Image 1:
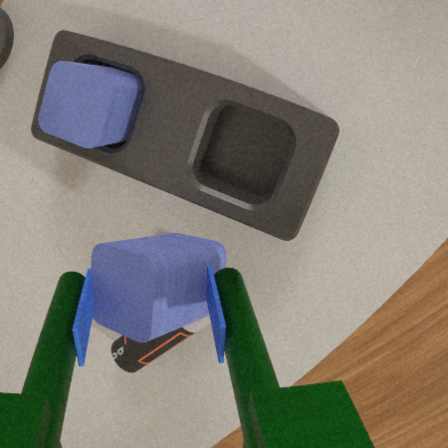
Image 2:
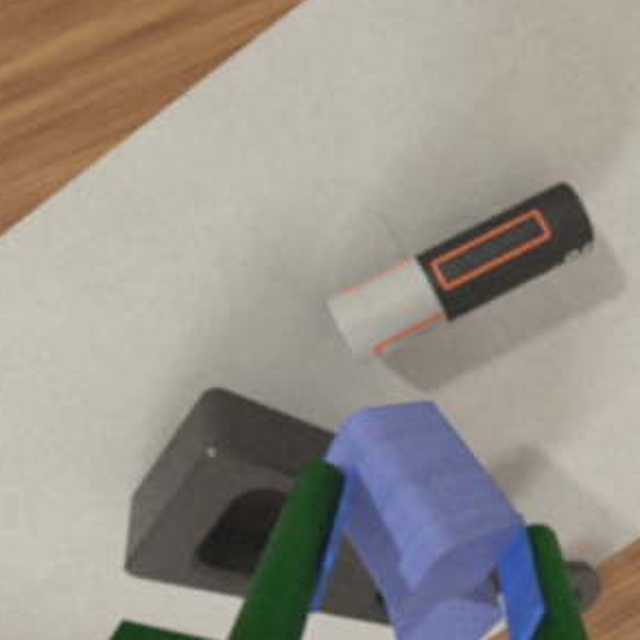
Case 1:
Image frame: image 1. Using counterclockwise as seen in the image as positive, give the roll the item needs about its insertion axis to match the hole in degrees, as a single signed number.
-18

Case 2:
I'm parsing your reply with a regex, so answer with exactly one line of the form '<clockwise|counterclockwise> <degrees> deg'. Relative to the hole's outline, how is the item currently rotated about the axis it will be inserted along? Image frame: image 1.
counterclockwise 18 deg

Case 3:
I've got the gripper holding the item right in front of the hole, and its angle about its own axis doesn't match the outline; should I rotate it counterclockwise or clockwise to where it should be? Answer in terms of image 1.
Rotate it 18° clockwise.

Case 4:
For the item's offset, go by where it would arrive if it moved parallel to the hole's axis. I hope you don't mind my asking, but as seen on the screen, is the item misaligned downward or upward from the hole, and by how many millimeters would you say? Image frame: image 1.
Downward, 41 mm

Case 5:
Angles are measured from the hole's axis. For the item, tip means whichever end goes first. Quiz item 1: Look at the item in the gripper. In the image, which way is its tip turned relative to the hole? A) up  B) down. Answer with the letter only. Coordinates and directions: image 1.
B

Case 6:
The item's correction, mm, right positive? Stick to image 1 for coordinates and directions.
14 mm

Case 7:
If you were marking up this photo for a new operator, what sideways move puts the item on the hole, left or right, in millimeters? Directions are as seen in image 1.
Right, 14 mm

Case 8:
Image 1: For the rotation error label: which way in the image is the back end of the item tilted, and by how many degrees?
Left, 20°

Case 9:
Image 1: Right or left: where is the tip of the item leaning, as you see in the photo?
right

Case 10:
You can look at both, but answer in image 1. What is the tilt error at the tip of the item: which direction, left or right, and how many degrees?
Right, 20°
